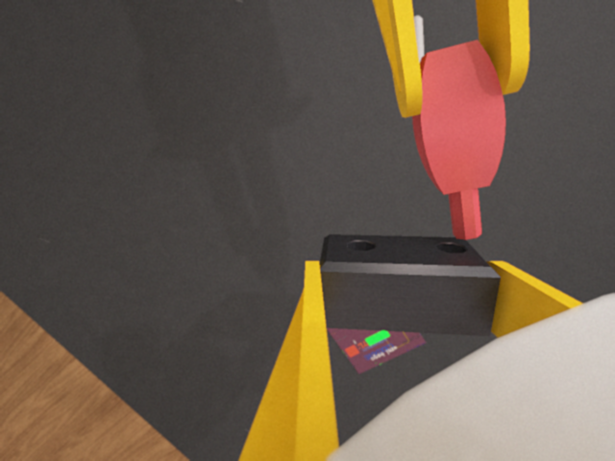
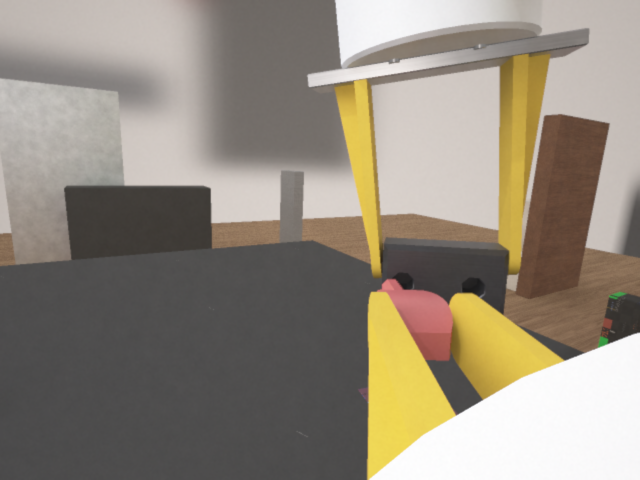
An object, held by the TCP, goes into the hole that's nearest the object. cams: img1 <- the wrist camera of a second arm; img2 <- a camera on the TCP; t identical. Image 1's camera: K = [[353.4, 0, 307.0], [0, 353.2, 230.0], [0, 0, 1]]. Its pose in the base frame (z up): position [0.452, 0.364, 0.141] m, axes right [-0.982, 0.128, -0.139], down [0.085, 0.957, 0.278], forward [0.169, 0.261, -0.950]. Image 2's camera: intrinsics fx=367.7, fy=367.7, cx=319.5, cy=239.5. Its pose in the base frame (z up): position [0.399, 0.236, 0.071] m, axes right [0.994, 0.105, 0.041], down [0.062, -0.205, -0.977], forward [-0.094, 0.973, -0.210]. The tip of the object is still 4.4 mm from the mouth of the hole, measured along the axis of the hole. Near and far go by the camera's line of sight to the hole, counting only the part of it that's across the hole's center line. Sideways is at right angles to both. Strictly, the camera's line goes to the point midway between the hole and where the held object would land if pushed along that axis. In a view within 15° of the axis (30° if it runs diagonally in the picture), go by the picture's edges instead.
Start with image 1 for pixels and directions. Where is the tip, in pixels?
(467, 234)

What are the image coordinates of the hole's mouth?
(451, 247)

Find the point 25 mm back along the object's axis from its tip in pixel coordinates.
(460, 166)

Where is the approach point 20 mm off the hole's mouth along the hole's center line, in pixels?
(458, 193)

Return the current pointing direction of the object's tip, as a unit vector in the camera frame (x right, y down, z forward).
[0.23, 0.93, 0.29]

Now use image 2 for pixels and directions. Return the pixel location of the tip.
(390, 288)

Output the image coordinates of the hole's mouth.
(402, 283)

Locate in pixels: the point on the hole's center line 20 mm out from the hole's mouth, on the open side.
(402, 295)

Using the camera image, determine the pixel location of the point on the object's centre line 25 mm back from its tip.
(401, 305)

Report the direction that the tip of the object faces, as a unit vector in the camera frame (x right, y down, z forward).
[0.01, -0.16, 0.99]

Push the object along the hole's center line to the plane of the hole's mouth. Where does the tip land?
(391, 285)

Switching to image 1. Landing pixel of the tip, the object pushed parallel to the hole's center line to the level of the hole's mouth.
(465, 246)

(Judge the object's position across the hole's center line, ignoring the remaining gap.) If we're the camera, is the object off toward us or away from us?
away from us

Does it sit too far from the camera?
Yes.

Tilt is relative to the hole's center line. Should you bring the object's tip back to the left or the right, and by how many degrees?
The left, 12°
